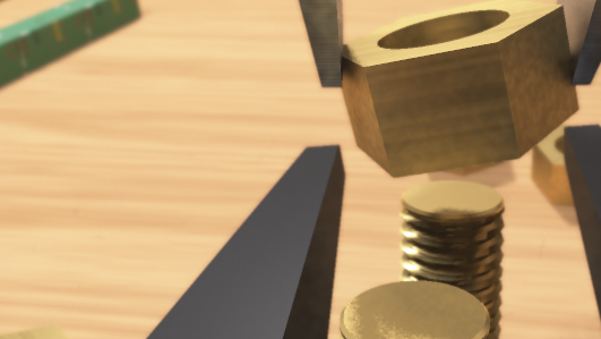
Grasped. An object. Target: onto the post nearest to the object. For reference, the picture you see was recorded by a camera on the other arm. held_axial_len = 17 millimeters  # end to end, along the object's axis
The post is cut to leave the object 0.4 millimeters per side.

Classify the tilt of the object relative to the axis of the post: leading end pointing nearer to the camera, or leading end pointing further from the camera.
Further
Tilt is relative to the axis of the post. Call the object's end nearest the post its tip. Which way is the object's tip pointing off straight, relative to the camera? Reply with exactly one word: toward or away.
away
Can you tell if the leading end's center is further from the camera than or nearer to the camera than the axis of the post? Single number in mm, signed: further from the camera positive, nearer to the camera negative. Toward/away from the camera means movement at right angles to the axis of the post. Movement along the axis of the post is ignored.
-12.1
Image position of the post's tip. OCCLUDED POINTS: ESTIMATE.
(452, 196)
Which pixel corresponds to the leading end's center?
(465, 130)
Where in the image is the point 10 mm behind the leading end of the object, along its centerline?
(452, 71)
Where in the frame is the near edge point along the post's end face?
(451, 214)
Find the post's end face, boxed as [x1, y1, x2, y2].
[403, 180, 501, 214]
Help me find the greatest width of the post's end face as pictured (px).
98 px
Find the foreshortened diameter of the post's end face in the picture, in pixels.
34 px
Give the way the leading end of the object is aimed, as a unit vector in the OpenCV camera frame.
[0.22, 0.92, 0.33]
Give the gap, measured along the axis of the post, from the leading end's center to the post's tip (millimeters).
16.0 mm
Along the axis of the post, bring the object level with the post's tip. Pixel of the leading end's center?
(463, 221)
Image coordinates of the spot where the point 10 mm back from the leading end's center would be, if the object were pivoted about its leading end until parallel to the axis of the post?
(466, 69)
